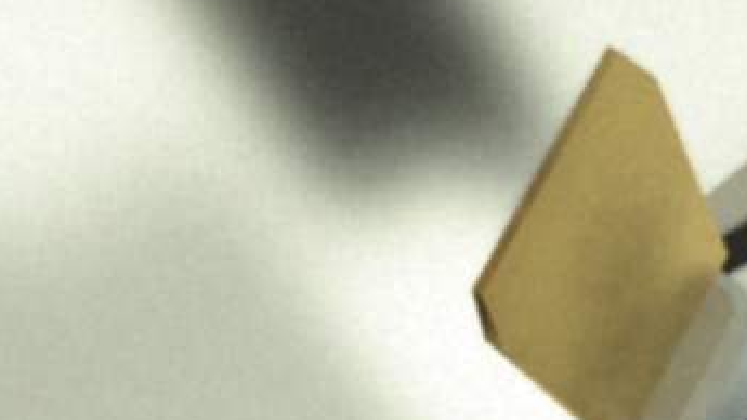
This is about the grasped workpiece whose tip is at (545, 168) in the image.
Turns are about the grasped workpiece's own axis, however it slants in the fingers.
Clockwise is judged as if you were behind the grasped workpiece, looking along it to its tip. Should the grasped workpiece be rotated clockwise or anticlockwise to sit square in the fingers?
anticlockwise

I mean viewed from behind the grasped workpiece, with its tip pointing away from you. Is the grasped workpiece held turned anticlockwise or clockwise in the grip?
clockwise
